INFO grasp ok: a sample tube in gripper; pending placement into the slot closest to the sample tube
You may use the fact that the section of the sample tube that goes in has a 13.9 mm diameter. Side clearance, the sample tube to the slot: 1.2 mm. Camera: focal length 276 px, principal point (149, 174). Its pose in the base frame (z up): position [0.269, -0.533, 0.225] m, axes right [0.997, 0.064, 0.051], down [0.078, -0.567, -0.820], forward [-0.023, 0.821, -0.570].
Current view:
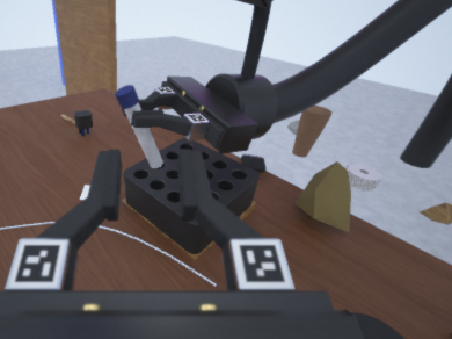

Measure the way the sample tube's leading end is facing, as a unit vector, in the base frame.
[0.38, 0.13, -0.92]
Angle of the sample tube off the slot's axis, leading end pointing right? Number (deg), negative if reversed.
+19
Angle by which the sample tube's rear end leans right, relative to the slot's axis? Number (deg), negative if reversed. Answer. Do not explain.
-19
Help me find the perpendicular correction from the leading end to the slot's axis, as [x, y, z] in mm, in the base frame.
[0.4, -1.7, -0.1]
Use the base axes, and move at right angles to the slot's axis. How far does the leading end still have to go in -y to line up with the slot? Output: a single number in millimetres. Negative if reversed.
+1.7
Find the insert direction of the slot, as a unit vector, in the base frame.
[0.07, 0.07, -1.00]
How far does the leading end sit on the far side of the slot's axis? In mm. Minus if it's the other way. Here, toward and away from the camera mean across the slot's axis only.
+1.7
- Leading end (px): (156, 164)
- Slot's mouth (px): (157, 184)
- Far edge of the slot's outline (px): (157, 179)
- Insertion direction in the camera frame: [0.02, 0.78, 0.63]
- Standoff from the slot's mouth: 25.6 mm
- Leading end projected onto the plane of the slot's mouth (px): (157, 183)
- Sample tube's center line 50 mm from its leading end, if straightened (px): (156, 120)
